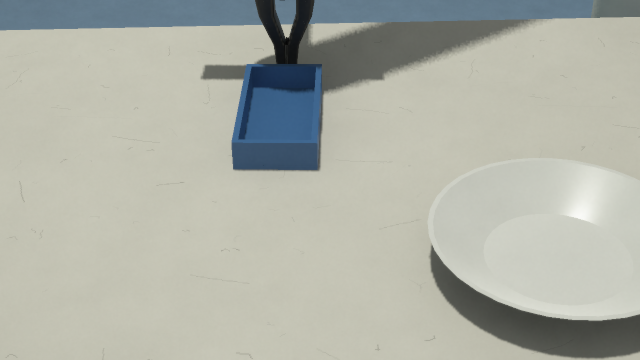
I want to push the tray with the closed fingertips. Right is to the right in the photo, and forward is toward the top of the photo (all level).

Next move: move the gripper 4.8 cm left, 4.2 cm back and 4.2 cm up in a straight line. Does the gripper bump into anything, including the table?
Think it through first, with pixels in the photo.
Path of the gripper's tip: (287, 64) to (214, 38)
Height above the table: 0.7 cm to 4.9 cm
Nothing is in the way.
Answer: No
